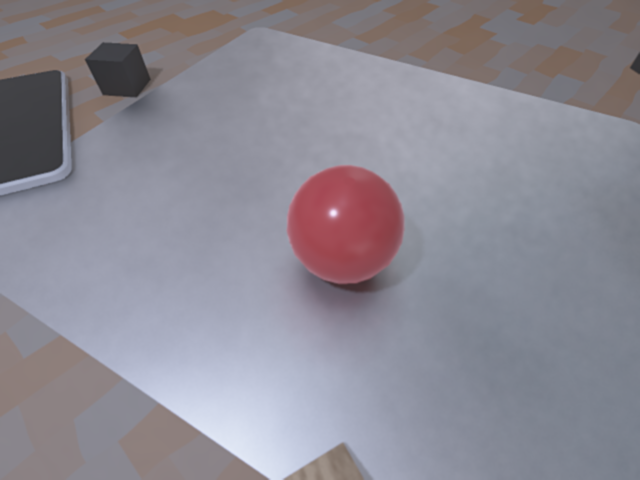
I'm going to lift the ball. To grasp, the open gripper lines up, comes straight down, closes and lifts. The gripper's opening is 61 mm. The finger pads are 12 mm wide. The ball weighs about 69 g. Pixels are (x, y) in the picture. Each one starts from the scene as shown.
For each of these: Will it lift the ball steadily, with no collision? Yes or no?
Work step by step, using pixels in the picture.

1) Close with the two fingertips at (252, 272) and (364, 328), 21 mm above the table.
Way in: clear.
Between the pads: nothing. They close 7 mm to the side of it.
Answer: No

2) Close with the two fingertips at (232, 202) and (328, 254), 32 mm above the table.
Way in: a finger hits the ball at (337, 216).
Answer: No
